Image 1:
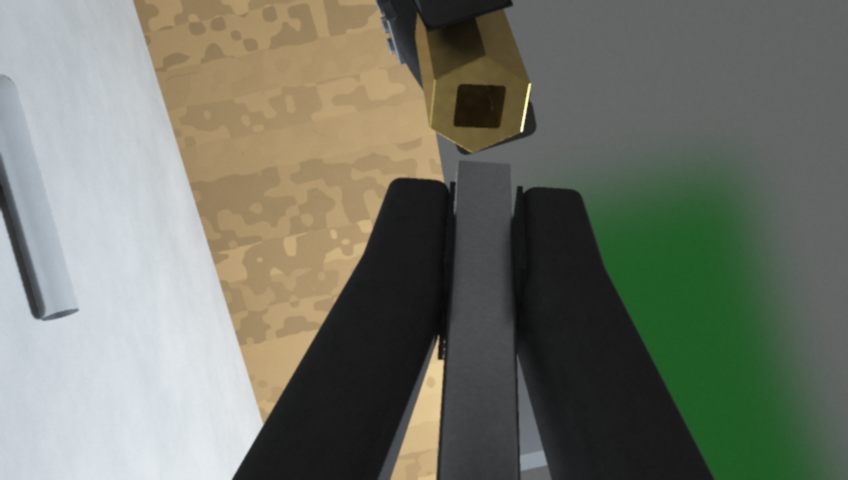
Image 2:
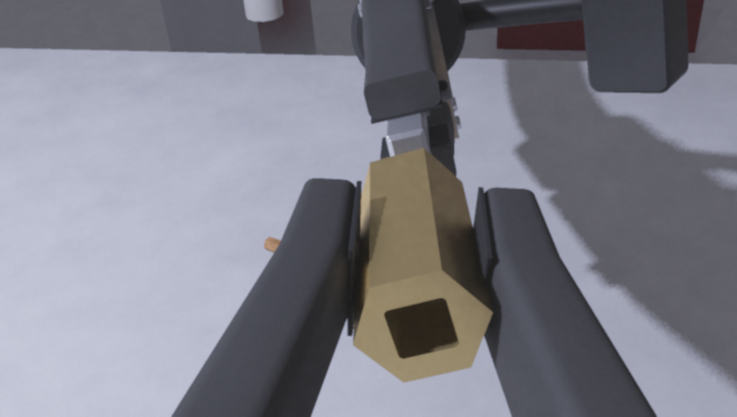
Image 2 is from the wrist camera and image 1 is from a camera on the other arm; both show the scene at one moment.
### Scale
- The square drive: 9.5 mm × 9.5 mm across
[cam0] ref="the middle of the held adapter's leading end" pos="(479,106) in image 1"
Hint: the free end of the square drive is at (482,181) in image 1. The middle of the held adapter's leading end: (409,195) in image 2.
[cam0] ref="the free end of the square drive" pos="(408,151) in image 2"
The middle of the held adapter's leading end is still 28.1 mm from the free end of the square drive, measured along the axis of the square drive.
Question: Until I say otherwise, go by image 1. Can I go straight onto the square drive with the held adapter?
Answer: No. Tilt the held adapter's tail end 8° right, pivoting on its leading end. Roll it 3° clockwise, as seen from its tail end. Move the held adapter 0.9 mm right. Then push it straight on.
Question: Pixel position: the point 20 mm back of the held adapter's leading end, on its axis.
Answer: (468,62)
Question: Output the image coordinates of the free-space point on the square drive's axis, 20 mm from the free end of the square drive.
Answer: (483,125)
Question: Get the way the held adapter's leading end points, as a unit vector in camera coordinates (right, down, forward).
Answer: [0.07, 0.61, -0.79]
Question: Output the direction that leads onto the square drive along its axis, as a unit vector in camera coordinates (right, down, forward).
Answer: [-0.06, 0.60, -0.80]
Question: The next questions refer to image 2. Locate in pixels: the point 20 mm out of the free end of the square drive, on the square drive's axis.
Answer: (409,178)
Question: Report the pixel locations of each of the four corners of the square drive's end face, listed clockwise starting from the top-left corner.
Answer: (389,140), (421,132), (428,163), (396,170)
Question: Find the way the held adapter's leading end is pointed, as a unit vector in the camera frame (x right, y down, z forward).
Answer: [0.00, -0.48, 0.88]
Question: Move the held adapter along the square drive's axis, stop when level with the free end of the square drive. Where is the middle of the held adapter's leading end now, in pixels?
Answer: (408,155)
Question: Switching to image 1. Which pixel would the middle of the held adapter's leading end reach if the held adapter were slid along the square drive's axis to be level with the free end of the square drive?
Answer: (477,182)
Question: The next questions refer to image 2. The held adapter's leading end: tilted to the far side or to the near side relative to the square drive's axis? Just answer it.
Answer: Near side
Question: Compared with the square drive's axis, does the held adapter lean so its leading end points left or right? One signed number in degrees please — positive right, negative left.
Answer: -2
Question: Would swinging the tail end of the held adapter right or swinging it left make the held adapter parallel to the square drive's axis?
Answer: Left
